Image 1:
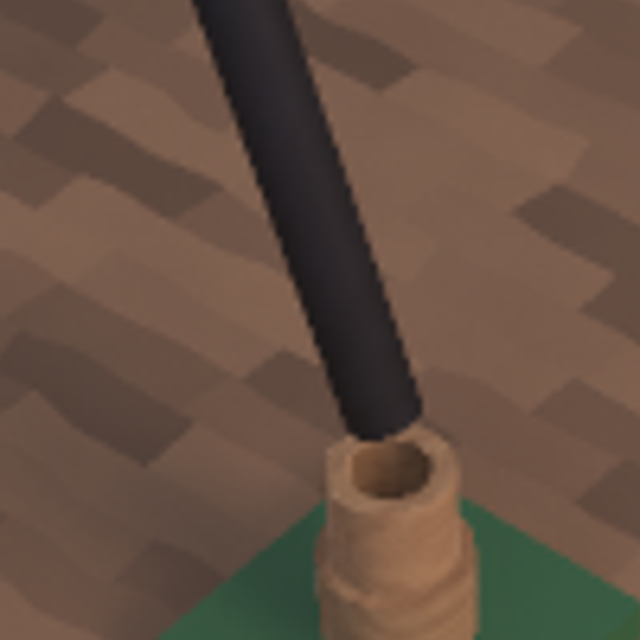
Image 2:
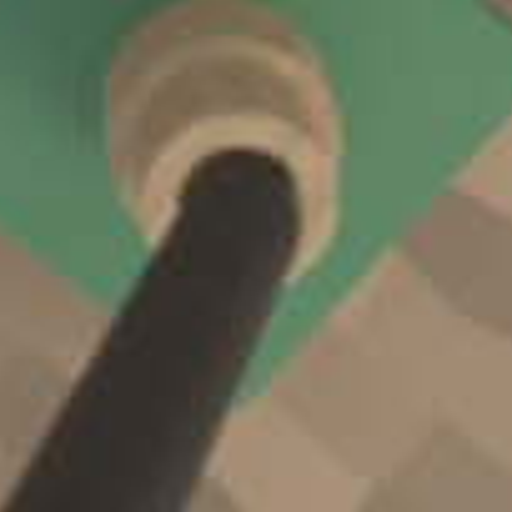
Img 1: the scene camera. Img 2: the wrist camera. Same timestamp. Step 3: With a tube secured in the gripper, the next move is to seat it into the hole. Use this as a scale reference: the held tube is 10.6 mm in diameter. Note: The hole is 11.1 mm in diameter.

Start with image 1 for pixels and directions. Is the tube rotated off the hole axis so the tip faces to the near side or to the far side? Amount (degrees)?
near side, 5.5°
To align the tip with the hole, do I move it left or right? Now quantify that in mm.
0 mm
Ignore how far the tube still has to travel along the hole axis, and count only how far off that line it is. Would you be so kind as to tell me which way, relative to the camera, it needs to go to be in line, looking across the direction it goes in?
Toward the camera
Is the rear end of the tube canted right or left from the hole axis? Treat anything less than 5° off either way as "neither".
left
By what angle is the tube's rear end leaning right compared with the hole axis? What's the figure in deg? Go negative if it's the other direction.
-12.8
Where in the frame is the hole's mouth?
(389, 467)
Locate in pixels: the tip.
(383, 414)
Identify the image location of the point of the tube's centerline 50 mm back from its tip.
(270, 89)
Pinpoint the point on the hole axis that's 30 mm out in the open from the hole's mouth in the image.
(379, 290)
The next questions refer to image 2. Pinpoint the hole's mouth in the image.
(238, 205)
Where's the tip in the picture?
(241, 225)
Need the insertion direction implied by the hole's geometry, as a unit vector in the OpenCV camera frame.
[-0.06, -0.32, 0.95]
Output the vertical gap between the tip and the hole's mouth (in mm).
8 mm
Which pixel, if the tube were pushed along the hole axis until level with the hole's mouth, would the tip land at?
(233, 192)
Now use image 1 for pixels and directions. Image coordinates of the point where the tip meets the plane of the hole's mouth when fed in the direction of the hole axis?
(386, 460)
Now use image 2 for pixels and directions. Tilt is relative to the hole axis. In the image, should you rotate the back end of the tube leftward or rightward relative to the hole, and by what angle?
Rightward, 11.8°
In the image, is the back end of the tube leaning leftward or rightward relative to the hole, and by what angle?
Leftward, 11.8°
